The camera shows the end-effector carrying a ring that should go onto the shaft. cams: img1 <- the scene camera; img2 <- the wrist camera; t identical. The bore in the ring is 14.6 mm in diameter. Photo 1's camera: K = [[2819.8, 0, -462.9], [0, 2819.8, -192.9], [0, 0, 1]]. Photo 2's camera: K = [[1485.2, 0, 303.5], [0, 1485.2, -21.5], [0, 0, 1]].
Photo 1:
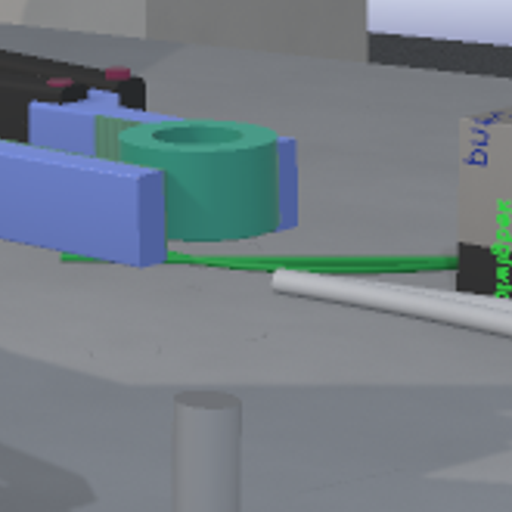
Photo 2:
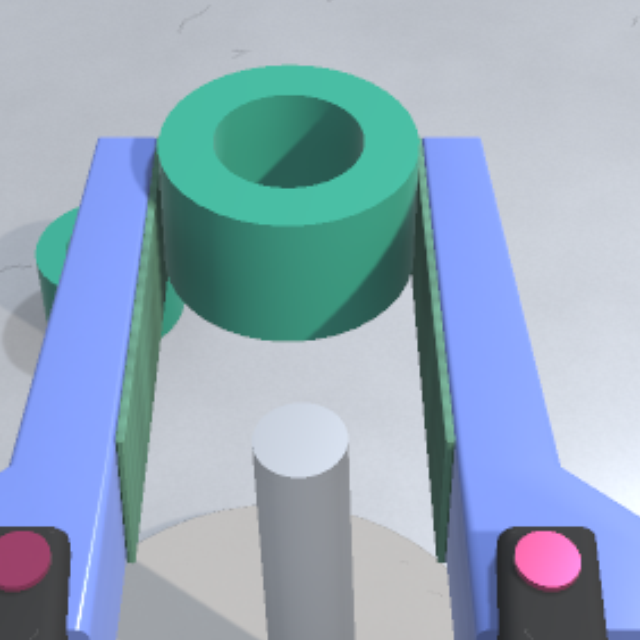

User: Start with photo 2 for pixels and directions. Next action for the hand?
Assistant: Tilt the ring's rear end 2° left, pivoting on its leading end. Shift the ring 2 mm away from the camera. Then push it straight on.
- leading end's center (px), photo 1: (200, 223)
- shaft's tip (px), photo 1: (207, 399)
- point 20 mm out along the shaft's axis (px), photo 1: (208, 278)
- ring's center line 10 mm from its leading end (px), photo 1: (198, 162)
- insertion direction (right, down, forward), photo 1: [0.01, 1.00, 0.07]
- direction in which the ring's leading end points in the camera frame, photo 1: [0.05, 1.00, 0.08]
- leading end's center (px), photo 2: (289, 253)
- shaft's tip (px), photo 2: (300, 439)
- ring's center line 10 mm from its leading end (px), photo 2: (289, 176)
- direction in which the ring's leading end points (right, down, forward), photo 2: [0.00, 0.85, 0.52]
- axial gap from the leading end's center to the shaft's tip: 29 mm
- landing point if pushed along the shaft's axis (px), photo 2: (300, 451)
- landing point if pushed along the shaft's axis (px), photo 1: (198, 397)

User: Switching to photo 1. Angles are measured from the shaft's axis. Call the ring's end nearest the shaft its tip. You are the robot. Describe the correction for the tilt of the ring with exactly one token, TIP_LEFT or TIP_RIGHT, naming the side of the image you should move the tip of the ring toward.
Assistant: TIP_LEFT
